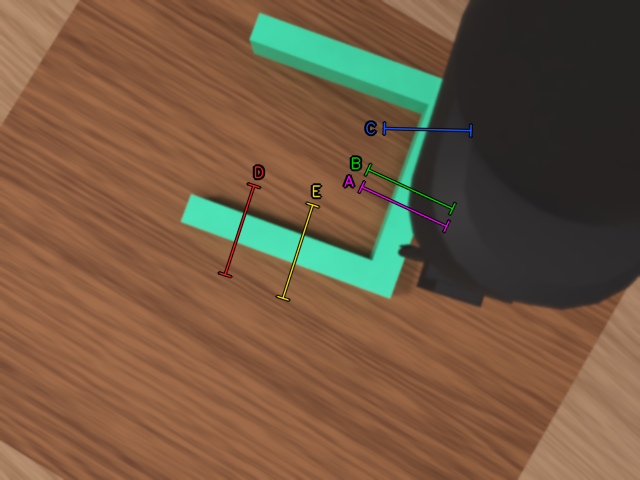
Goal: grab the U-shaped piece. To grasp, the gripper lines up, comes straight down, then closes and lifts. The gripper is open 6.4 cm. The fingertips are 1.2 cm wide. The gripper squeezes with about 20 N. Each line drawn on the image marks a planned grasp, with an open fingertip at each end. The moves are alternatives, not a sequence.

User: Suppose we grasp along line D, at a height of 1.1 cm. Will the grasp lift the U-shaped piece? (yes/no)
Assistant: yes

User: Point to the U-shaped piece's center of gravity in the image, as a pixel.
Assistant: [347, 166]

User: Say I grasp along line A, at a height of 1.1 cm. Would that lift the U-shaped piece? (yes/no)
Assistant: yes

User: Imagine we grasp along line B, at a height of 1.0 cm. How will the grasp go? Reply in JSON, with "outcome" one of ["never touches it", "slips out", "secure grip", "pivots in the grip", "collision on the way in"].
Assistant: {"outcome": "secure grip"}
